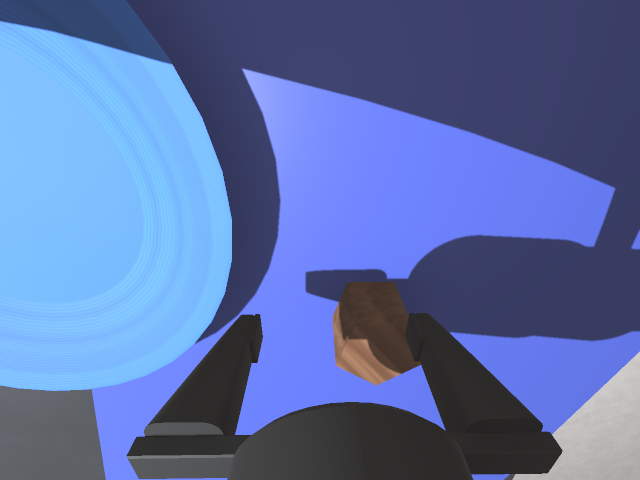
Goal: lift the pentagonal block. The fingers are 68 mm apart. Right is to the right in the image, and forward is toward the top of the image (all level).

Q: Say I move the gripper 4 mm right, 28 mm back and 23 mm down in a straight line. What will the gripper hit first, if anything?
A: The pentagonal block
